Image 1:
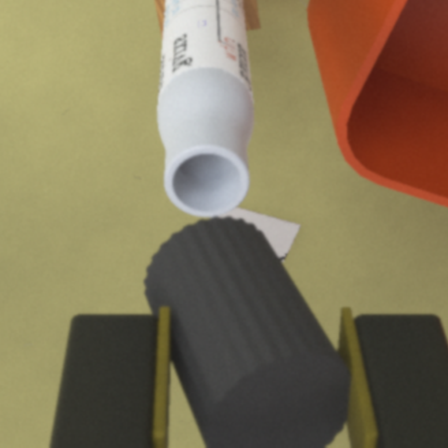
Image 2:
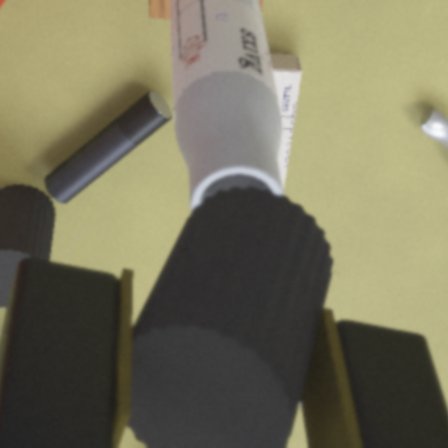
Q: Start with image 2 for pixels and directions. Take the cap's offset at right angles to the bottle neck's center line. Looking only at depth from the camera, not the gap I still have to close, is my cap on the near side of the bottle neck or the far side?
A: It's on the near side.
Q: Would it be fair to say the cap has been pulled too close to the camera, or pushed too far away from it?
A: pulled
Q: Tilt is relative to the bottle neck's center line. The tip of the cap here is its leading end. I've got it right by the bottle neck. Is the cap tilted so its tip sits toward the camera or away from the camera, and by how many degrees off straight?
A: Tip away from the camera, 7°
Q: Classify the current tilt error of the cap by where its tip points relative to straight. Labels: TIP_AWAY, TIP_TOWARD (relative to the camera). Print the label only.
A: TIP_AWAY
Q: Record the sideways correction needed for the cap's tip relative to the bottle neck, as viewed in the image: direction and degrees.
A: Left, 17°
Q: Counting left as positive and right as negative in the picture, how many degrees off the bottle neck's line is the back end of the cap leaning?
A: 17°
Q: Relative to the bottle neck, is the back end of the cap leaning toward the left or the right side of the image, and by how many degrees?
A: Toward the left side, 17 degrees
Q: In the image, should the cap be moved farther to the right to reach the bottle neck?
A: No
